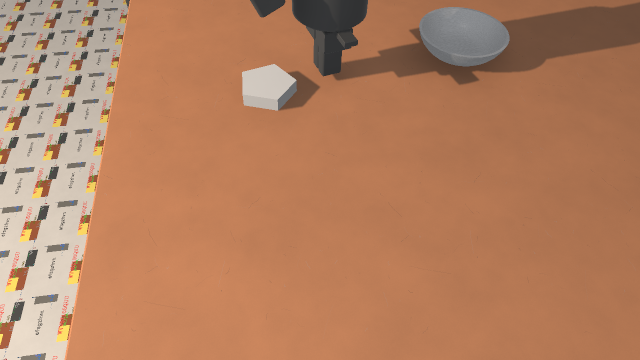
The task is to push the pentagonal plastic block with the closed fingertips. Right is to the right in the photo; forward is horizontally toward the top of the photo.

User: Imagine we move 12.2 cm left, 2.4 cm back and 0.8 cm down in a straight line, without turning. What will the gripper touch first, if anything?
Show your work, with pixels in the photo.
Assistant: Path of the gripper's tip: [326, 67] to [212, 85]
Height above the table: 0.8 cm to 0.0 cm
After 3.6 cm, a finger hits the pentagonal plastic block at [289, 80].
Answer: The pentagonal plastic block
